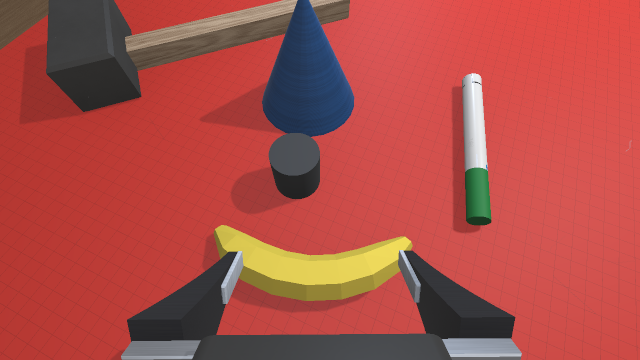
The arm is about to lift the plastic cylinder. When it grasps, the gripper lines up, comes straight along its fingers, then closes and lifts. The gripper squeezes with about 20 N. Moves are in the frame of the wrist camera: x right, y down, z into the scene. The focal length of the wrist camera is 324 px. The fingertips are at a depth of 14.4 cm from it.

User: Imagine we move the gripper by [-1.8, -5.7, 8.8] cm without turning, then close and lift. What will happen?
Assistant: It's held firmly, and lifts cleanly.

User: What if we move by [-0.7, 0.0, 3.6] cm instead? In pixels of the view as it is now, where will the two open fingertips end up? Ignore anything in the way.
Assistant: [245, 242] and [369, 241]

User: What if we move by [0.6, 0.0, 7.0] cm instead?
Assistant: [277, 232] and [381, 231]
